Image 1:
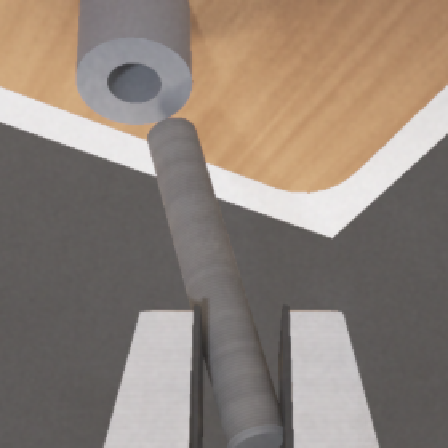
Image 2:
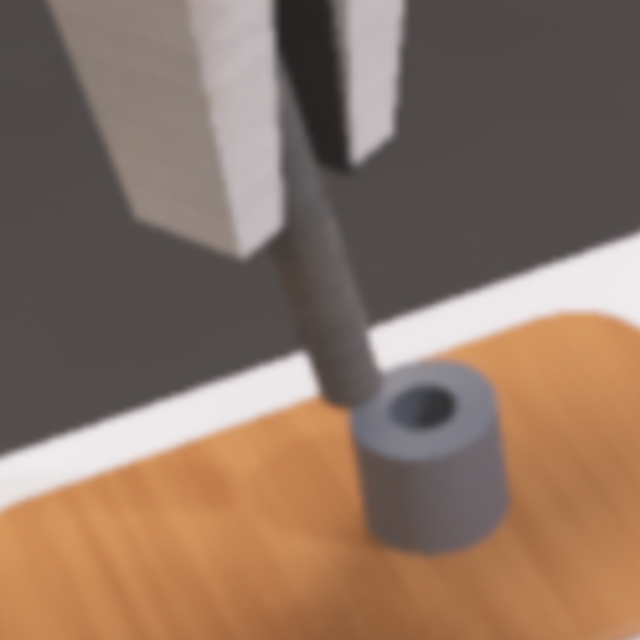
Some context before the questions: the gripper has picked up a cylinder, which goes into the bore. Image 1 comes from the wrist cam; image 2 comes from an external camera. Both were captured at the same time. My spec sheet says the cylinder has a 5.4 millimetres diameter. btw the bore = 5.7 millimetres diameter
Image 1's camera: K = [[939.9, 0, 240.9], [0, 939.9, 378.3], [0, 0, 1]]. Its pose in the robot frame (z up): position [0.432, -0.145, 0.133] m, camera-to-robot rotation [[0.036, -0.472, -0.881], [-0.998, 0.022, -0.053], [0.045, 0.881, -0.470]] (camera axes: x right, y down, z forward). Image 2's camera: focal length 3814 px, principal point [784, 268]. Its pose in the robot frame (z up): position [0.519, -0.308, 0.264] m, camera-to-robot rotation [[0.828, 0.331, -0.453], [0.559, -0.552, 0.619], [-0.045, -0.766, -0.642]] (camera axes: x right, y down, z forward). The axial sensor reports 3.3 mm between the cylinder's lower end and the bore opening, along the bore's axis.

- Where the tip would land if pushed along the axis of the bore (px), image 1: [170, 110]

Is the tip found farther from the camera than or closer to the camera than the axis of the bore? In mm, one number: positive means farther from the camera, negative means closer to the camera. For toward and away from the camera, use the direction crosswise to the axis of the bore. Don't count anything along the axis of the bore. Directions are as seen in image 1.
3.8

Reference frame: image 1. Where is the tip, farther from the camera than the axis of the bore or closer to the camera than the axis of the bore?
Farther
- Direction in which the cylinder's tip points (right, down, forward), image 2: [0.12, 0.63, 0.77]

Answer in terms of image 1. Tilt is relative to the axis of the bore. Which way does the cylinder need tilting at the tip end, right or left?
Right

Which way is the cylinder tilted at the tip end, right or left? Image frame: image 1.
Left
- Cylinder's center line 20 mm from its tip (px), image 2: [297, 226]
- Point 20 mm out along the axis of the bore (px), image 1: [132, 238]

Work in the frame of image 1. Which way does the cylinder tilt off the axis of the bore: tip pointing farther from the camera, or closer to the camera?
Farther

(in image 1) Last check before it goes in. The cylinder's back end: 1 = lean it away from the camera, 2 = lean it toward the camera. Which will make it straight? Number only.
1
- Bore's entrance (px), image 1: [134, 83]
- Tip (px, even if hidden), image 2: [351, 386]
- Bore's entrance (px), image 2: [422, 407]
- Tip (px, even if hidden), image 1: [170, 133]
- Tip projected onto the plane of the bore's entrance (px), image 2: [356, 416]
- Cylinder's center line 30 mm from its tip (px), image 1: [236, 366]
